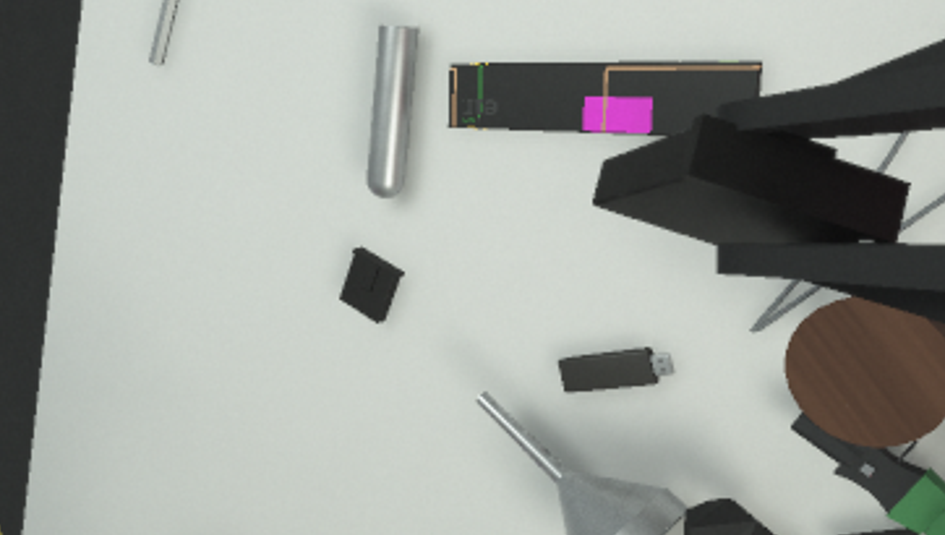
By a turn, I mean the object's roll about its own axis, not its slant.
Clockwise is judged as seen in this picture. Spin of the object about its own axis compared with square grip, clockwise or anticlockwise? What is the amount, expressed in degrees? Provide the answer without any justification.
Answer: 18.0° clockwise
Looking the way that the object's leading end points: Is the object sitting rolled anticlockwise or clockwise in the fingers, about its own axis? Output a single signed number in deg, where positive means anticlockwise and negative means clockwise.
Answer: -18.0
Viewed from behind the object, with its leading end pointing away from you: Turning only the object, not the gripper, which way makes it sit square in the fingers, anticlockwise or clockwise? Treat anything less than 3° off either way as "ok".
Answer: anticlockwise
